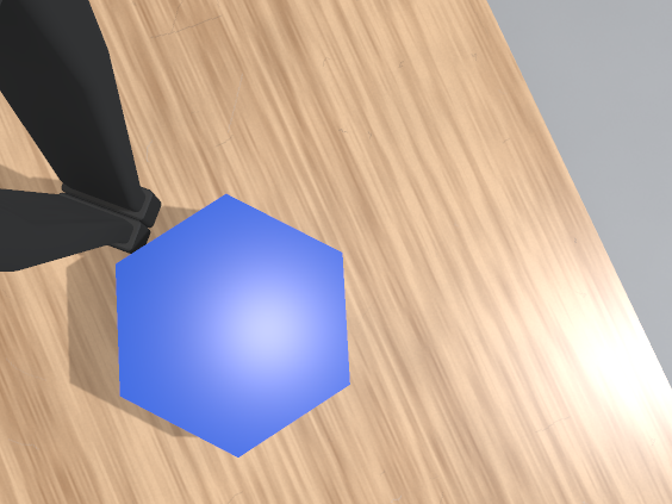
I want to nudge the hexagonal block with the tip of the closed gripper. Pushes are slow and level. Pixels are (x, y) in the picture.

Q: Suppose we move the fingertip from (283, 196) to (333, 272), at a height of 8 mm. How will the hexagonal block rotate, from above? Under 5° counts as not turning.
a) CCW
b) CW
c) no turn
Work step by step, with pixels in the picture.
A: In the picture, it goes mostly down.
The center of mass is at (235, 324).
The push's line passes right of the center of mass.
Pushing down, right of the center of mass, turns it clockwise.
Answer: b
